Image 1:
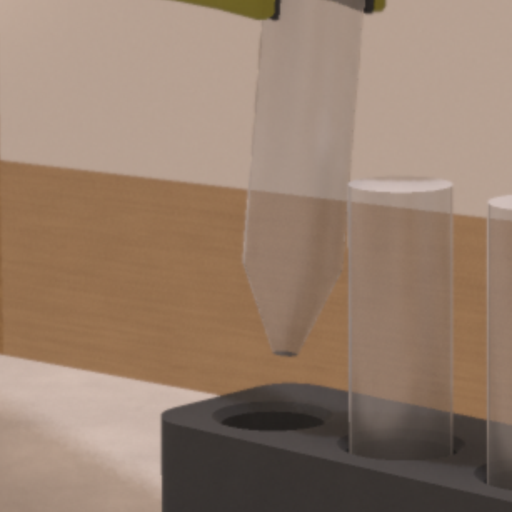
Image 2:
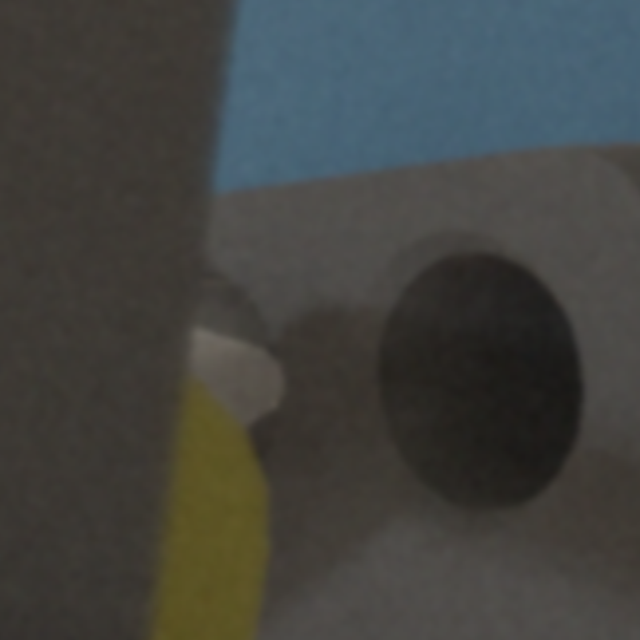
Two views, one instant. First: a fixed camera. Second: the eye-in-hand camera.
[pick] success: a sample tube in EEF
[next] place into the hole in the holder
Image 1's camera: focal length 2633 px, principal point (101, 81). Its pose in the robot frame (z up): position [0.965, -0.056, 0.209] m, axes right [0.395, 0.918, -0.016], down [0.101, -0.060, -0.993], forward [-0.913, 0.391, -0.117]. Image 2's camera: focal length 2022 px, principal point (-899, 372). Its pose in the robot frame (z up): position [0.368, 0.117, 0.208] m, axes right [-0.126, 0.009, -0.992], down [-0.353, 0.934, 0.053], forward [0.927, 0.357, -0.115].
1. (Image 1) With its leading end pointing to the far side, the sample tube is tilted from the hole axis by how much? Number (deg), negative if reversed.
-1
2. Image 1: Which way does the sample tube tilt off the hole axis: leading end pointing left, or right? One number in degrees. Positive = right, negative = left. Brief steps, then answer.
Leading end at (285, 353)
50 mm back along its center line: (305, 103)
If it were straight, that would be at (283, 103)
The difference has a component of 21.9 px right
At about 5.12 px/mm, that's 21.9 / 5.12 = 4.3 mm
Its back end leans asin(4.3 / 50) = 5° that way, so its leading end points left
=> -5
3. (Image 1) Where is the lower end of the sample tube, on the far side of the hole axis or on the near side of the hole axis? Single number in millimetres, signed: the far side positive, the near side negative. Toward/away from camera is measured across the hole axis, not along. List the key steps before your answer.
Image 1: leading end at (285, 353), hole at (272, 415)
Image 2: leading end at (262, 379), hole at (455, 382)
Let g be the gap along the axis, d the offset away from image 1's camera, and s the offset to the right in image 1
s ≈ 2.6 mm
In image 1 it looks 12.2 mm out along the axis: 0.97 g + 0.24 d = 12.2
In image 2 it looks -1.2 mm across the axis (down is positive): 0.77 d + 0.63 s = -1.2
Solving: g = 13.5 mm, d = -3.7 mm
=> -3.7
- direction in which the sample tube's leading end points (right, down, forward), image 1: [-0.07, 0.99, 0.11]
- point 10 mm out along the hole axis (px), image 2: (341, 389)
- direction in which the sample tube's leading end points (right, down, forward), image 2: [0.99, -0.12, 0.06]
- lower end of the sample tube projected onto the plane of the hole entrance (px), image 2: (413, 370)
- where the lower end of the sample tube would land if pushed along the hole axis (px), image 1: (285, 420)
